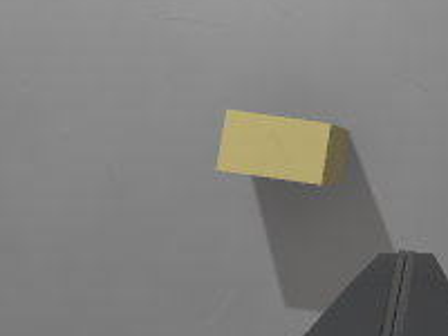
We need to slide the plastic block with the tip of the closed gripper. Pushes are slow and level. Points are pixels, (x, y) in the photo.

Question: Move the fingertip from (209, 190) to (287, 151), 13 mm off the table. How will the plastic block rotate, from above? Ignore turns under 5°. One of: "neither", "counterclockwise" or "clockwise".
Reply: clockwise
